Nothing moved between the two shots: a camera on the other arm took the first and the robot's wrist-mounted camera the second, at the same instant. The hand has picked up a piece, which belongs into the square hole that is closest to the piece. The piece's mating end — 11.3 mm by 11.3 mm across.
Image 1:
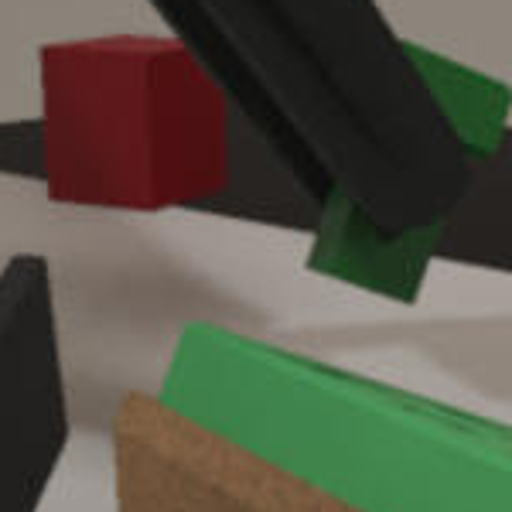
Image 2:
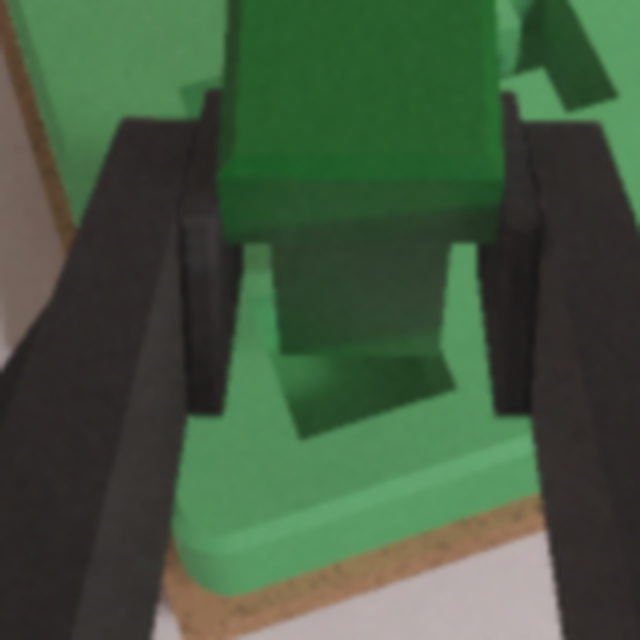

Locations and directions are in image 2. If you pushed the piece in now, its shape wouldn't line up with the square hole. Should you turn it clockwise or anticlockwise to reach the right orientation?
Turn it anticlockwise.

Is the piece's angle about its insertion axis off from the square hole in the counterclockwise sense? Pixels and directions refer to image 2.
No.

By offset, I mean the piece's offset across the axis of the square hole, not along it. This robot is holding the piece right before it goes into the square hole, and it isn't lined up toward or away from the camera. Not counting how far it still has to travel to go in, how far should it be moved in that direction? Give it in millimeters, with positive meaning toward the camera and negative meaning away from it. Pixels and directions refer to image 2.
-0.7 mm

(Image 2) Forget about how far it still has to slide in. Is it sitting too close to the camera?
Yes

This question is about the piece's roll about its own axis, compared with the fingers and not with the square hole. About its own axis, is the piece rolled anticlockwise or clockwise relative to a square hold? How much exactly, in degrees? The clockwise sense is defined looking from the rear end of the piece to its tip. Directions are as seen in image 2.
0 deg

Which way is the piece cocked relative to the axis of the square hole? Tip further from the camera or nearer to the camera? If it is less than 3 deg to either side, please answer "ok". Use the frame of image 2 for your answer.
ok
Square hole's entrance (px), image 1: [330, 372]
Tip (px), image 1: [358, 286]
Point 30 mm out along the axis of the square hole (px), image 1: [415, 142]
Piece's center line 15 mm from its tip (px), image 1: [399, 171]
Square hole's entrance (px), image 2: [351, 343]
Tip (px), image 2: [360, 285]
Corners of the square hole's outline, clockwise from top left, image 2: [248, 299], [400, 252], [458, 389], [299, 441]
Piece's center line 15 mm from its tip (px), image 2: [360, 177]
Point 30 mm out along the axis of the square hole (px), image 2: [352, 131]
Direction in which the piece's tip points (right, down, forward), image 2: [-0.02, 0.49, 0.87]
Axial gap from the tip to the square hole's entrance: 11.0 mm
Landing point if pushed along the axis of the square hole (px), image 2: [359, 351]
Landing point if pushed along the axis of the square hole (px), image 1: [327, 371]

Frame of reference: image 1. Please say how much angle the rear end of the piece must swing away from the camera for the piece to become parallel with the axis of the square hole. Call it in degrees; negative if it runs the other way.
0
